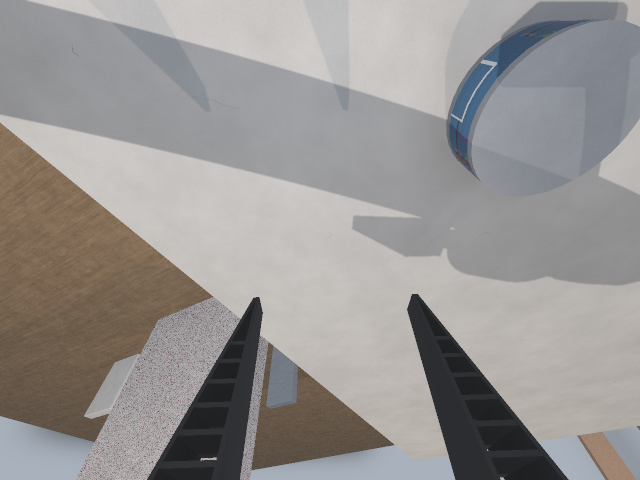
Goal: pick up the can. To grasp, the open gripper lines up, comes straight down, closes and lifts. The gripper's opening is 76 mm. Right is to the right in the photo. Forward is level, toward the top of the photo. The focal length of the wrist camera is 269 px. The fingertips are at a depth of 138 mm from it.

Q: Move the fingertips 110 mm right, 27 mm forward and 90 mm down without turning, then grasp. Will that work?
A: No

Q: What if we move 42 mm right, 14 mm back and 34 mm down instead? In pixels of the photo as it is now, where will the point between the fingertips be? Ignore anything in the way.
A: (395, 273)

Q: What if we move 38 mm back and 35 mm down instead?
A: (330, 297)

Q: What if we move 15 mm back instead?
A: (334, 320)

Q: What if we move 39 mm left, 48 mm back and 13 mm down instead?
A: (272, 335)
